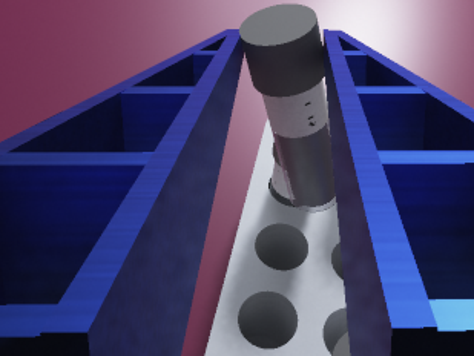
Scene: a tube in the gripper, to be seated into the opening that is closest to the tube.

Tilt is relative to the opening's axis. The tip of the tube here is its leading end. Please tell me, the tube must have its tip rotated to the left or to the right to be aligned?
To the left.
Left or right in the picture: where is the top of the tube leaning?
Left
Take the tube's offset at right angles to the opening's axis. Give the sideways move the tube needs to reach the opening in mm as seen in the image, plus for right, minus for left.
-6 mm
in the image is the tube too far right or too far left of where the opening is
too far right
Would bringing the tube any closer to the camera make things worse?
Yes
